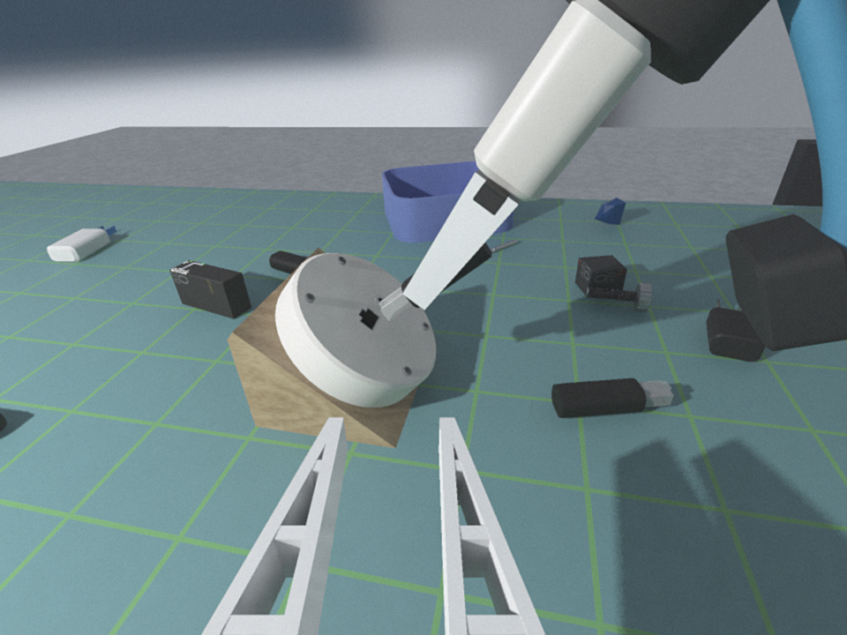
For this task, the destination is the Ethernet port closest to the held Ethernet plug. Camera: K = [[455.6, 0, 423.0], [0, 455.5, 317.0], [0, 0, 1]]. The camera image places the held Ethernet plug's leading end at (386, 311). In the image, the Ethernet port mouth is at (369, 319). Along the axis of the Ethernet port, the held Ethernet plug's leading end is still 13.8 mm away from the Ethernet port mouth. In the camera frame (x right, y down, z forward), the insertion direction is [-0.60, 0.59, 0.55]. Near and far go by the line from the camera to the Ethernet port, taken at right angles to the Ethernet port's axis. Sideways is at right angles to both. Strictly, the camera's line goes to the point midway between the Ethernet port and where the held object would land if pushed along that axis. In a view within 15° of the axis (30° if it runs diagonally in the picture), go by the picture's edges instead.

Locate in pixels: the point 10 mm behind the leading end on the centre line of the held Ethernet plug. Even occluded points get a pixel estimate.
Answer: (402, 300)
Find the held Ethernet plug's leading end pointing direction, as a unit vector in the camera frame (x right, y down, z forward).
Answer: [-0.78, 0.53, 0.32]
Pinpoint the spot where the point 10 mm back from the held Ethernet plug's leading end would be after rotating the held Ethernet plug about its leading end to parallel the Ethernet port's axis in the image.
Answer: (398, 299)
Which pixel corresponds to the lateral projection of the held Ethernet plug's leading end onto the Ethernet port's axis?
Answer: (384, 302)
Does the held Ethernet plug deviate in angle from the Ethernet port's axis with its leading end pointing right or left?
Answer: left
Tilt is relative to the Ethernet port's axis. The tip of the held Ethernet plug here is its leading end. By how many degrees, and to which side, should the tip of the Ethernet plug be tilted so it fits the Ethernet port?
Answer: 11° to the right
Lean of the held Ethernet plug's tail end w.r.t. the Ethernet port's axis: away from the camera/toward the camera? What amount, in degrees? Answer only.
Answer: away, 14 degrees
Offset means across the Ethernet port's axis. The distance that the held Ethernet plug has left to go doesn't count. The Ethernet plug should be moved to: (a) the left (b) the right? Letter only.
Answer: a
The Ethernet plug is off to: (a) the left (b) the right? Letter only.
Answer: b
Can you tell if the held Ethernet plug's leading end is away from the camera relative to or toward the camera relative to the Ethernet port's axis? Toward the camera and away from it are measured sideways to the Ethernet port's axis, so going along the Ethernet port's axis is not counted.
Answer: toward
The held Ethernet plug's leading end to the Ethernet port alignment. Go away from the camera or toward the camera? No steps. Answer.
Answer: away
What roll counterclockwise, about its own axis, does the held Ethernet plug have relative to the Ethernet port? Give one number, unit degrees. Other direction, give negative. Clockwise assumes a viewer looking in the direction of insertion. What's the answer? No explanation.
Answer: -6
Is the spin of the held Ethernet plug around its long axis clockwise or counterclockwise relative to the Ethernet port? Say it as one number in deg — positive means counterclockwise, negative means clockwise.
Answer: -6
